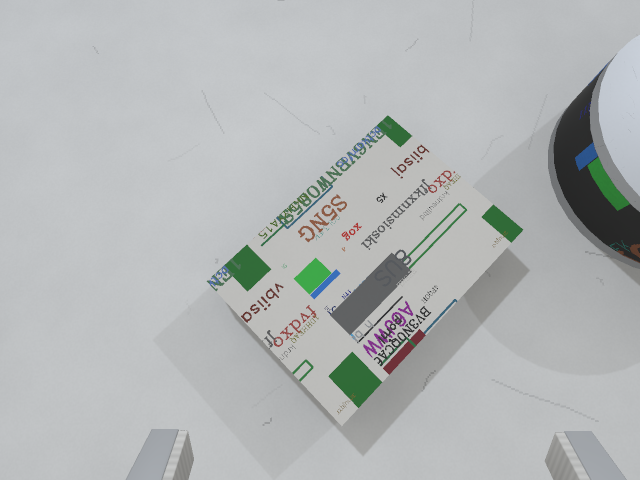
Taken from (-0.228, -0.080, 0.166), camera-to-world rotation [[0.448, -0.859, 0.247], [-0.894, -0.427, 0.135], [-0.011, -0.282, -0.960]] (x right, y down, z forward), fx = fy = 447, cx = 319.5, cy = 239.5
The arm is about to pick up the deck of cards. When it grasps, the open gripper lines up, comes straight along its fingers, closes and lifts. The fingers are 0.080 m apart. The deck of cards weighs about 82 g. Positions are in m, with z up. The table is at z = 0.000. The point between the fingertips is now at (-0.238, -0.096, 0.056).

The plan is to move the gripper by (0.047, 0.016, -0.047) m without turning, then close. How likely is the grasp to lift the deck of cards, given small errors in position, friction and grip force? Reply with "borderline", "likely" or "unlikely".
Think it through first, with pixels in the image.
Open fingertips: (260, 273) and (485, 274)
Their height above the table: 0.010 m
Way in: a finger hits the deck of cards at (236, 313).
Answer: unlikely
